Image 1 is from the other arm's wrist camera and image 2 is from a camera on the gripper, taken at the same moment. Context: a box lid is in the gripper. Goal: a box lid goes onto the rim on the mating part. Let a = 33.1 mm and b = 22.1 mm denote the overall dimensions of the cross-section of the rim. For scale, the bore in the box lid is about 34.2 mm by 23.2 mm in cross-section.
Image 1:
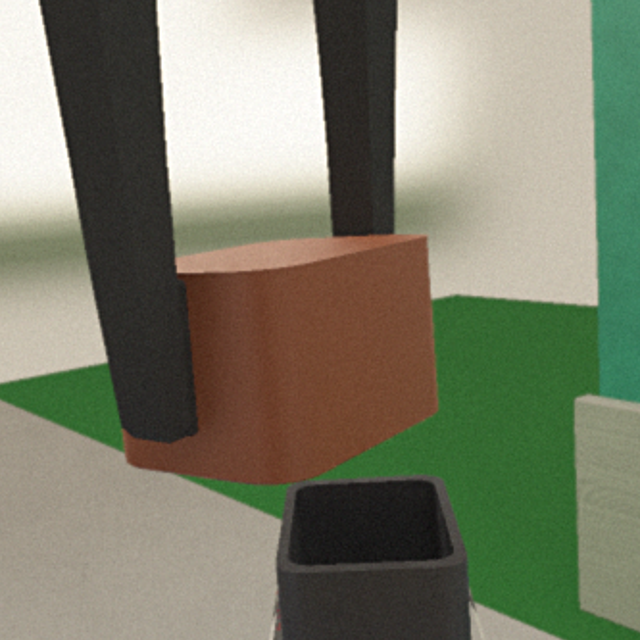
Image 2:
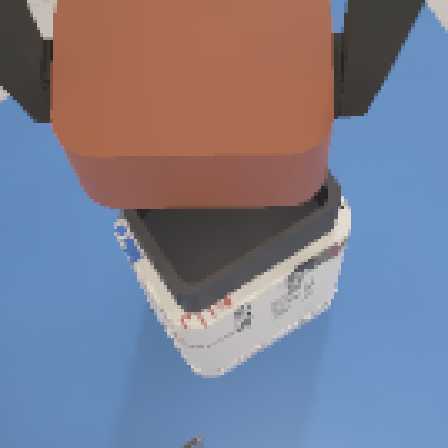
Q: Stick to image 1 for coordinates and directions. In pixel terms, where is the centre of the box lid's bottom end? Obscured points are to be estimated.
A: (288, 433)
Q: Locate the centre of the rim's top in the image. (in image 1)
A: (367, 518)
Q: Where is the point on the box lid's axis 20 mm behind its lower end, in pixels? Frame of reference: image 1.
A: (274, 279)
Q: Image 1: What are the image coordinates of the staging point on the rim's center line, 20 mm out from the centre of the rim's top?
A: (357, 366)
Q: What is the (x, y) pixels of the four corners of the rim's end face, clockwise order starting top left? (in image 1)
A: (287, 481), (441, 473), (471, 565), (273, 574)
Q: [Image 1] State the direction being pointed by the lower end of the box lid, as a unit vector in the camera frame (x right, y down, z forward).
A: [0.09, 0.98, 0.16]
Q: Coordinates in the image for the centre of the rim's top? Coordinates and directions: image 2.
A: (230, 197)
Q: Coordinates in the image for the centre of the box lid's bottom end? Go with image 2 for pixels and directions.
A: (202, 125)
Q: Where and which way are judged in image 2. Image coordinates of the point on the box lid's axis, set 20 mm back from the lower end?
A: (194, 71)
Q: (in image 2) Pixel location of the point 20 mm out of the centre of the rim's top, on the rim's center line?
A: (225, 156)
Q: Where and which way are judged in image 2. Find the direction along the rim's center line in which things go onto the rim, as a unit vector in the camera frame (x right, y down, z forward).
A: [0.02, 0.23, 0.97]
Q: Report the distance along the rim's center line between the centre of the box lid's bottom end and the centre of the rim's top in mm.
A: 11.5 mm
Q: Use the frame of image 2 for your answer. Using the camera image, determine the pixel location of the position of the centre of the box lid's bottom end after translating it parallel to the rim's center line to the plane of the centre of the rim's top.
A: (206, 150)
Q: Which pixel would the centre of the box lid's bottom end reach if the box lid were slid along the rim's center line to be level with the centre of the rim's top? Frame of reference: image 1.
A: (295, 518)
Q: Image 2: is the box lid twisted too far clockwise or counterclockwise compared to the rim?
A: clockwise
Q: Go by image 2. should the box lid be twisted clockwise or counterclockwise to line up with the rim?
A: counterclockwise
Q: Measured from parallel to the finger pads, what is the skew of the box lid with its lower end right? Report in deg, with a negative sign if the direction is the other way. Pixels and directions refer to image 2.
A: 0
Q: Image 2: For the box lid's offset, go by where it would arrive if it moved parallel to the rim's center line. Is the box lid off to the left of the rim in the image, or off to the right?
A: It's off to the left.
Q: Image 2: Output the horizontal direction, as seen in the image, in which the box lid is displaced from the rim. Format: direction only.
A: left
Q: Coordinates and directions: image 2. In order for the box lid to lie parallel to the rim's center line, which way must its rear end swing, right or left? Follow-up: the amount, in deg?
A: 0°
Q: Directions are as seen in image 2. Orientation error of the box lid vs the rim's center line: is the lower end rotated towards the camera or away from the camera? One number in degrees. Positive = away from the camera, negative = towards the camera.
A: -1
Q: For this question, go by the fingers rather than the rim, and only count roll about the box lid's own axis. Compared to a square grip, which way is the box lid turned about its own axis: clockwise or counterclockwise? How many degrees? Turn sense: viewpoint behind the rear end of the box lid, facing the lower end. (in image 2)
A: 0°
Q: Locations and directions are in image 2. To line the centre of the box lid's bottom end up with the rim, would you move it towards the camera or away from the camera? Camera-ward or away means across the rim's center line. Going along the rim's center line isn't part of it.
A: Towards
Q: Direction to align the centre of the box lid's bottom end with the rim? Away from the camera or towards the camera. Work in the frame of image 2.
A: Towards
